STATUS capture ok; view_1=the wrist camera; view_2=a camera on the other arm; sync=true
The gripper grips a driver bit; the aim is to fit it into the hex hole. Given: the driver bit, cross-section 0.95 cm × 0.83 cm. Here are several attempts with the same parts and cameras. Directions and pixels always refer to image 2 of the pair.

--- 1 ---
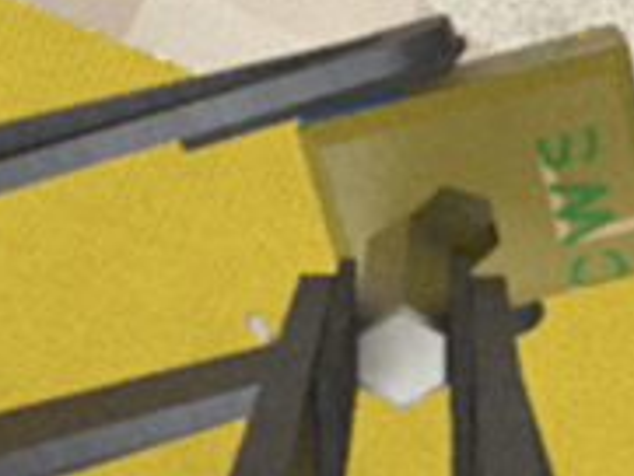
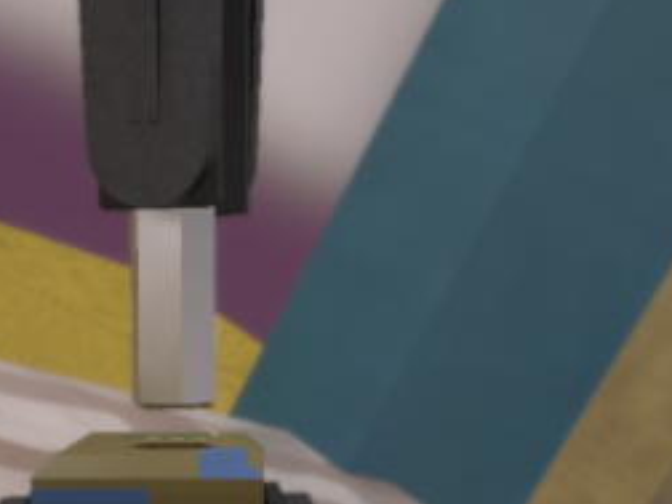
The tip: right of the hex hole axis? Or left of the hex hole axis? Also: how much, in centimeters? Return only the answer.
0.00 cm
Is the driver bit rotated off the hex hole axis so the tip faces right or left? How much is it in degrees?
0.0 deg
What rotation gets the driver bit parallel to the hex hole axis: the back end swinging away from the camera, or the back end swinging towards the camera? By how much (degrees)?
0.0 deg
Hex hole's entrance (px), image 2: (173, 445)
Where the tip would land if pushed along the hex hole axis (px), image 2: (173, 449)

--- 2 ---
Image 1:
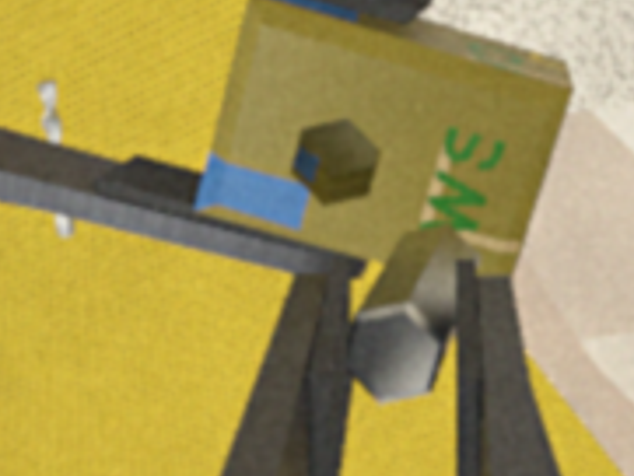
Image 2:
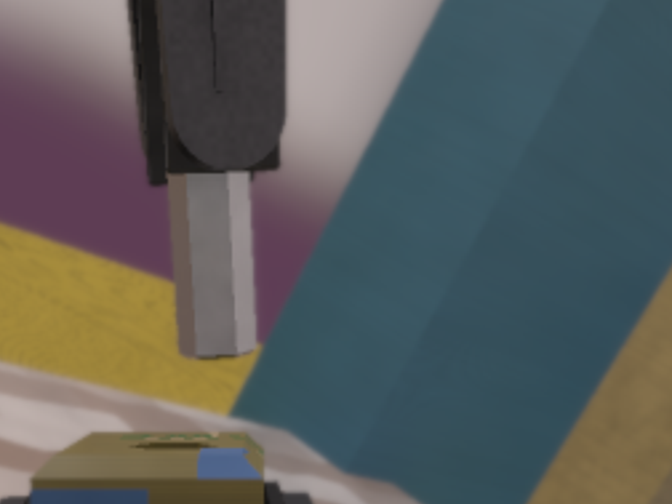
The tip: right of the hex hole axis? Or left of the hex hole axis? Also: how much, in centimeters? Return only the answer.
Right, 0.52 cm
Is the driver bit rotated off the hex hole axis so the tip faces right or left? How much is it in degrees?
Right, 3.2 deg
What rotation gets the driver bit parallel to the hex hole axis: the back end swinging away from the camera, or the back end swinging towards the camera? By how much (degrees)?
Away, 6.8 deg
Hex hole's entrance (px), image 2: (173, 445)
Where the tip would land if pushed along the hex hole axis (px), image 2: (217, 436)
